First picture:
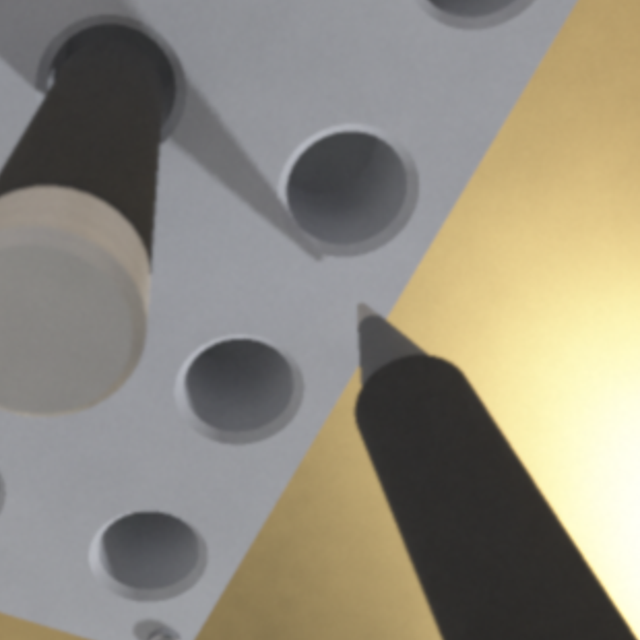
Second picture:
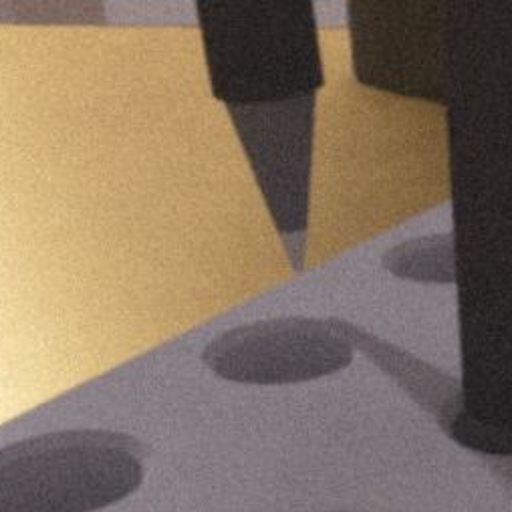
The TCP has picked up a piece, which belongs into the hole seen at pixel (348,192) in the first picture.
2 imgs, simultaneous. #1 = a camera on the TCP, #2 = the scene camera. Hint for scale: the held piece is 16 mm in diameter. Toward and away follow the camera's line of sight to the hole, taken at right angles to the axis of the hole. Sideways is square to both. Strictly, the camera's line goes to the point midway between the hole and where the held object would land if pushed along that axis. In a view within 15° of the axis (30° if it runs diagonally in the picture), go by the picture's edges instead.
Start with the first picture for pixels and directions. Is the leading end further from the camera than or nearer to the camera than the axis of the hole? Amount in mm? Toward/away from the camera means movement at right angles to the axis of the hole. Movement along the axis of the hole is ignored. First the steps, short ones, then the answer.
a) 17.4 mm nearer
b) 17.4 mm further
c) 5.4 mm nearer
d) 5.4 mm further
The first picture: leading end at [361, 306], hole at [348, 192]
The second picture: leading end at [299, 271], hole at [283, 349]
Let g be the gap along the axis, d the offset away from the first picture's camera, and s the offset to the right in the first picture
s ≈ -5.8 mm
In the first picture it looks 17.6 mm out along the axis: 0.4 g + 0.92 d + 0.05 s = 17.6
In the second picture it looks 11.5 mm out along the axis: 0.91 g + 0.4 d - 0.05 s = 11.5
Solving: g = 4.7 mm, d = 17.4 mm
So: b
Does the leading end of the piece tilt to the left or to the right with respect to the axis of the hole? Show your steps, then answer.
Leading end at [361, 306]
50 mm back along its center line: [476, 526]
If it were straight, that would be at [454, 528]
The difference has a component of 20.4 px to the right
At about 9.32 px/mm, that's 20.4 / 9.32 = 2.2 mm
Its rear end leans asin(2.2 / 50) = 3° that way, so its leading end points to the left
So: Left
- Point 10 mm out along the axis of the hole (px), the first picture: [361, 216]
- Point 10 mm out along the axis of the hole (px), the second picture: [275, 283]
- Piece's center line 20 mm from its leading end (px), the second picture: [277, 141]
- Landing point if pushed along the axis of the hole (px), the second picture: [302, 298]
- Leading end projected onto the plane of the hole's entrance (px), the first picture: [356, 294]
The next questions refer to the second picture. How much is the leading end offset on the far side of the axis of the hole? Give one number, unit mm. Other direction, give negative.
18.1
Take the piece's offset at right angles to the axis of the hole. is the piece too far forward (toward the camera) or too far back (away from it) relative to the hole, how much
too far back, 18.1 mm
